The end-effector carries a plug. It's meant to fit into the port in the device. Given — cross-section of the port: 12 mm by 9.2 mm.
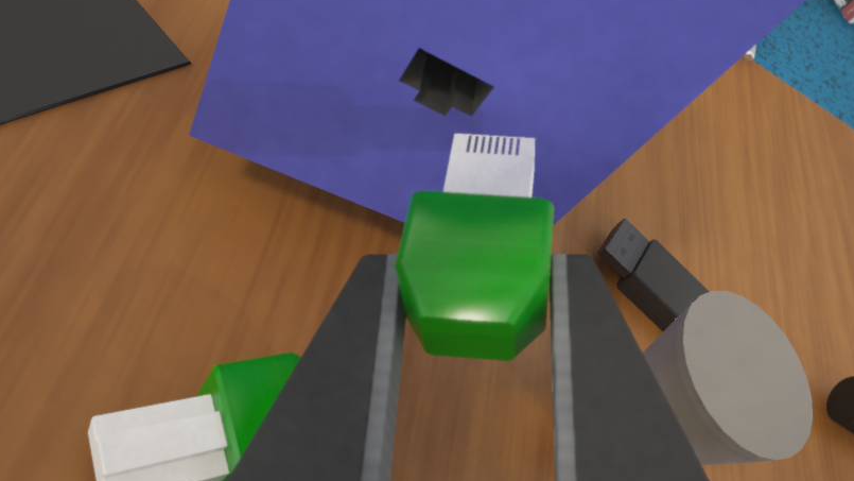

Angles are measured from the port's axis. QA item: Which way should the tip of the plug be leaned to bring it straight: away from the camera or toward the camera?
The tip should be leaned 2.7° toward the camera.
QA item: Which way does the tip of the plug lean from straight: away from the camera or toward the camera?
The tip leans 2.7° away from the camera.
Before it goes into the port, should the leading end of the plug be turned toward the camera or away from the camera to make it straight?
toward
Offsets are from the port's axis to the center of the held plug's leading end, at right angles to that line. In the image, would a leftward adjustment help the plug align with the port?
Yes
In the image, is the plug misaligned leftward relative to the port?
No
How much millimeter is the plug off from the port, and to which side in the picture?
8.4 mm to the right
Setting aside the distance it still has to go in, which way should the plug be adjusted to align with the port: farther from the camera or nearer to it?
Nearer
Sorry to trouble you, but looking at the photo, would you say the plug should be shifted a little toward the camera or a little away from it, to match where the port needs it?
toward
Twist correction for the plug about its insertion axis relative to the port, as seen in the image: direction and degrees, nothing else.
clockwise 31.6°
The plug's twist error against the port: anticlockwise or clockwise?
The twist error is anticlockwise.
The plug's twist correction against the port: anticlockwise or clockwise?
The twist correction is clockwise.
